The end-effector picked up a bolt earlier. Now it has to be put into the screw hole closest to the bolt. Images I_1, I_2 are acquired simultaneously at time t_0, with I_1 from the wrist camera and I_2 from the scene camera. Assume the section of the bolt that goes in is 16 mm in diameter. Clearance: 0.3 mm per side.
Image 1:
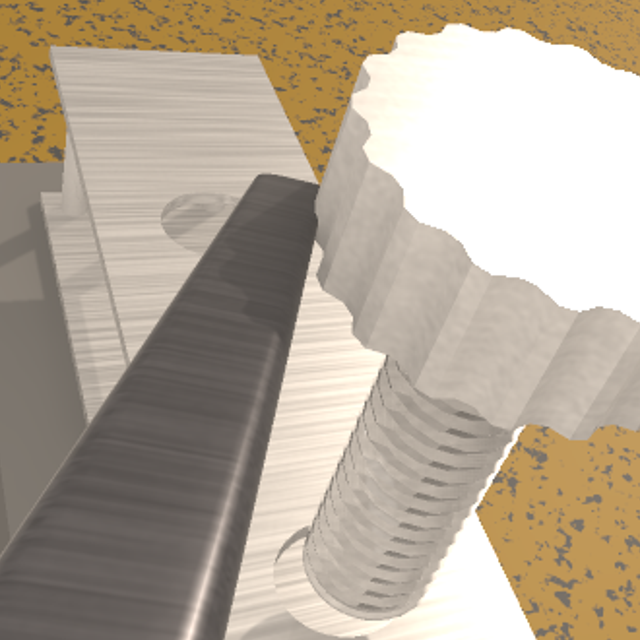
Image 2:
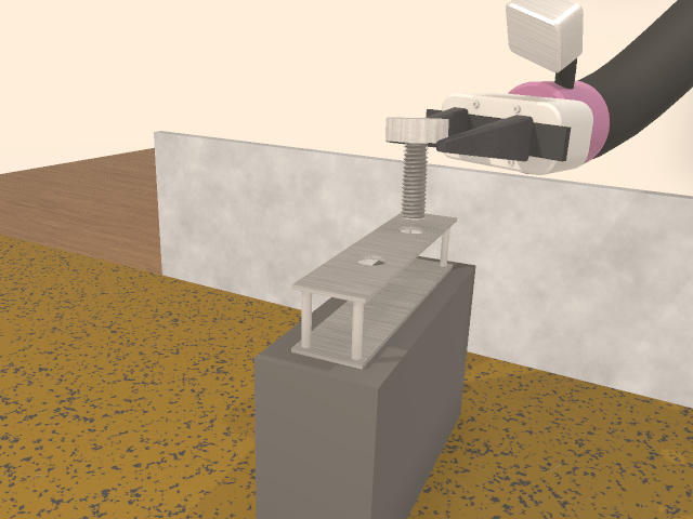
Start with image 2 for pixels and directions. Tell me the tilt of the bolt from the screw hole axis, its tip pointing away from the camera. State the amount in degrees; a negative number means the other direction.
-5
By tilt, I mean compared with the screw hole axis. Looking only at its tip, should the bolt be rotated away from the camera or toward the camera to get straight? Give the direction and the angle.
Away from the camera, 5°
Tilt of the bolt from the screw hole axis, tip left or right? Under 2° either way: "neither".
neither
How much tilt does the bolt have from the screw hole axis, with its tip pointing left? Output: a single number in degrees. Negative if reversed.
-1
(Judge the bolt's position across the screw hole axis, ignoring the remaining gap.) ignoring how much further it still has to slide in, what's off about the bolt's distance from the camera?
it's too far
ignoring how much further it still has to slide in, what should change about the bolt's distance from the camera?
make it closer
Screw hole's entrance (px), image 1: (343, 575)
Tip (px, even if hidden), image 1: (367, 562)
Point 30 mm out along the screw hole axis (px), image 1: (399, 406)
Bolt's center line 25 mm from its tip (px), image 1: (435, 429)
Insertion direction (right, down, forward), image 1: [-0.31, 0.77, 0.55]
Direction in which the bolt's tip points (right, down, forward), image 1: [-0.38, 0.72, 0.58]
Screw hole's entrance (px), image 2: (411, 230)
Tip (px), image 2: (412, 218)
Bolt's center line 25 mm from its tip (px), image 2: (414, 179)
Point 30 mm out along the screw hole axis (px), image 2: (414, 183)
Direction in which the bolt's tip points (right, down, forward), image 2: [-0.02, 0.97, 0.23]
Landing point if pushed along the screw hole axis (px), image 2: (412, 228)
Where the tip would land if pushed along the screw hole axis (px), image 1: (355, 596)
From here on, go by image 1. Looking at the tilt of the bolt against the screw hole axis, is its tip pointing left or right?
Left
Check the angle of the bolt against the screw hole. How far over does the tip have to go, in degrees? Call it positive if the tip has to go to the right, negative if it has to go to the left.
+5°
